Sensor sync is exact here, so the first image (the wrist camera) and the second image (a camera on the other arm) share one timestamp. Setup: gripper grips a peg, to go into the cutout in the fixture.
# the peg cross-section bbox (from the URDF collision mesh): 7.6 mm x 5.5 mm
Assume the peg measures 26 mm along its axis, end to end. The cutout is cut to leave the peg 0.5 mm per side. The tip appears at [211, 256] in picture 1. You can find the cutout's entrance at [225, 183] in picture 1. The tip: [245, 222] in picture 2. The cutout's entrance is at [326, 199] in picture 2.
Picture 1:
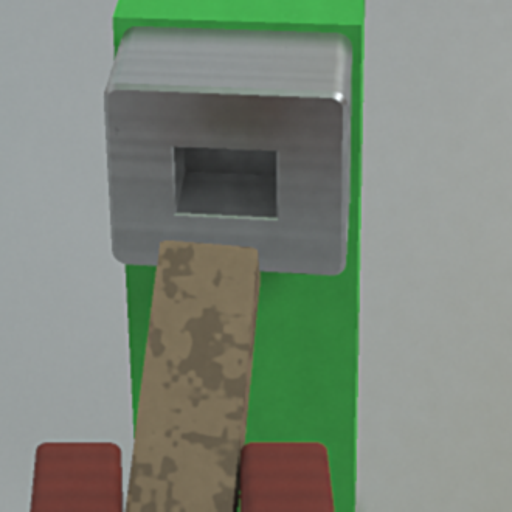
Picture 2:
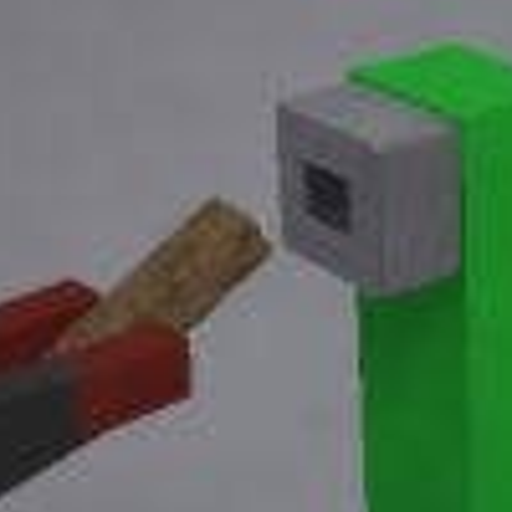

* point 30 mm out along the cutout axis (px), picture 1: [182, 420]
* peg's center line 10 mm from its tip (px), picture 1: [197, 378]
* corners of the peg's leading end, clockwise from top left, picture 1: [166, 240], [253, 247], [255, 272], [171, 265]
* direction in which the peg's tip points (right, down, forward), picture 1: [0.14, -0.83, 0.55]
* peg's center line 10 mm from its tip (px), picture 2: [178, 284]
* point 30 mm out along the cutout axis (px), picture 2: [86, 265]
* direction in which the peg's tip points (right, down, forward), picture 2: [0.69, -0.64, 0.34]
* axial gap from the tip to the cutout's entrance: 10 mm
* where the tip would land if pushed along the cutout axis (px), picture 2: [326, 199]
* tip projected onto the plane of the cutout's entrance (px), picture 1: [224, 184]

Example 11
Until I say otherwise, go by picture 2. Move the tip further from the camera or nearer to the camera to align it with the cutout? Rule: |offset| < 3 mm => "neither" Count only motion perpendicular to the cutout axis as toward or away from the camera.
neither

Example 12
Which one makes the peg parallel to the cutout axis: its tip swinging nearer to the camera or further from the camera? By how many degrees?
15° further

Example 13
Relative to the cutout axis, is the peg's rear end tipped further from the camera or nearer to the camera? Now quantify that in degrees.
15° further

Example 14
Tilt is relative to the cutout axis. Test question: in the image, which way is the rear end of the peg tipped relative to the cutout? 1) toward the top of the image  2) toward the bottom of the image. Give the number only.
2

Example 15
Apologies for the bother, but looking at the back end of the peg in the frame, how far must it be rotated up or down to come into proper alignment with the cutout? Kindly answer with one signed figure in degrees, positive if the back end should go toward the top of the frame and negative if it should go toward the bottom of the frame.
+27°

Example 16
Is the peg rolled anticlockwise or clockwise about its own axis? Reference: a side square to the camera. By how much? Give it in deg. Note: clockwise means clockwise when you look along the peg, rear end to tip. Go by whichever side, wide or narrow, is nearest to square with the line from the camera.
Can't tell exactly from this view: somewhere between 47° clockwise and 12° clockwise. A closer look or another angle would help.
